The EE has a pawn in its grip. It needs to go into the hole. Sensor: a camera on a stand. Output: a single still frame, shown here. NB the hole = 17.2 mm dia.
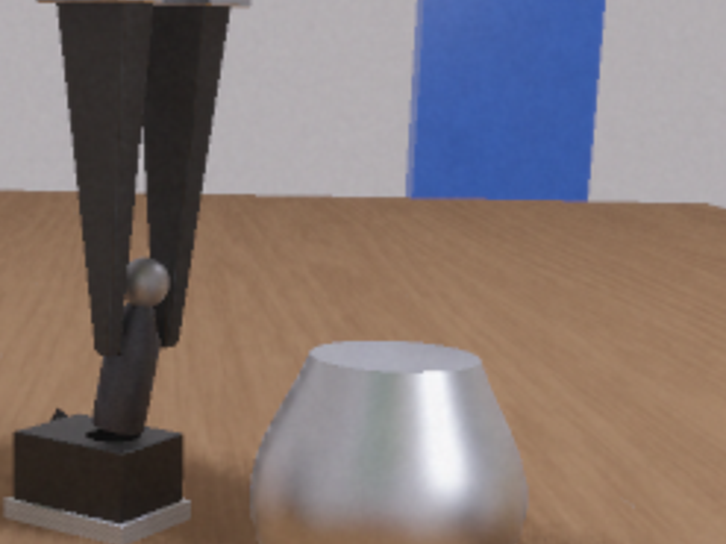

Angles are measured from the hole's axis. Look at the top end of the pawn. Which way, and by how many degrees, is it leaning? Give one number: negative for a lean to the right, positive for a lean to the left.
-9°
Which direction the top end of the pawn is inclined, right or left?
It is inclined to the right.
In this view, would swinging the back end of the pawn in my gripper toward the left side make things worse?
No
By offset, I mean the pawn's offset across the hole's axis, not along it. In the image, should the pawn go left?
Yes
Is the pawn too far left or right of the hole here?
right
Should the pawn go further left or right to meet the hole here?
left
